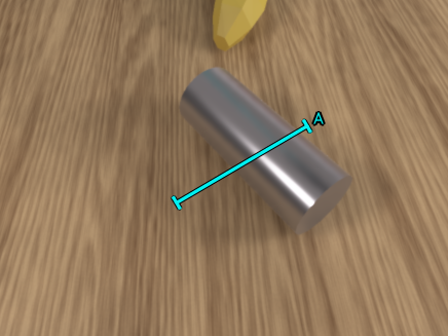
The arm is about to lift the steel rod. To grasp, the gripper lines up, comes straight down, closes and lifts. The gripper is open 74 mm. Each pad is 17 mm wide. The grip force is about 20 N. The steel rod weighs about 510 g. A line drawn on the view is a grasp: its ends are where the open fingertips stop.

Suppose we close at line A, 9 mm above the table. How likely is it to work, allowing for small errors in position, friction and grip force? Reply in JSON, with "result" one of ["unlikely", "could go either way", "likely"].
{"result": "likely"}
